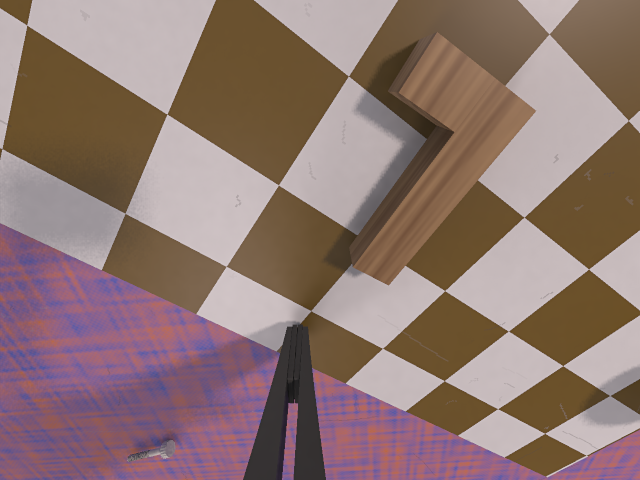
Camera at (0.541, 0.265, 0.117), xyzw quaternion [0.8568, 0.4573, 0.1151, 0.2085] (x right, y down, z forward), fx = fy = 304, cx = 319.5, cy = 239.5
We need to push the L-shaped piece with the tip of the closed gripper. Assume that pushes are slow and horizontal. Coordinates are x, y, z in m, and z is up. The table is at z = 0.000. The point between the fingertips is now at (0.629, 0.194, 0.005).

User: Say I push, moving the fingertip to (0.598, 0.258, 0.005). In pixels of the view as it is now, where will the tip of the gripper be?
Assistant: (381, 225)

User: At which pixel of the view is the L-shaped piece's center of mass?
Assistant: (428, 170)

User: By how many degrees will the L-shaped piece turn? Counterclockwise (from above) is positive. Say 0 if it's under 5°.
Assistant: 0

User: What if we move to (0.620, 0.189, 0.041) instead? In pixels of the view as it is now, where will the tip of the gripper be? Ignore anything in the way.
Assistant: (267, 397)

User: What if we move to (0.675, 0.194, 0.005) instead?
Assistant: (345, 387)

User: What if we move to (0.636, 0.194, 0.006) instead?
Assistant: (306, 345)

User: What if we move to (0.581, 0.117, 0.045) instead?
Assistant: (57, 420)

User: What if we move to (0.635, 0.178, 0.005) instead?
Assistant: (279, 356)
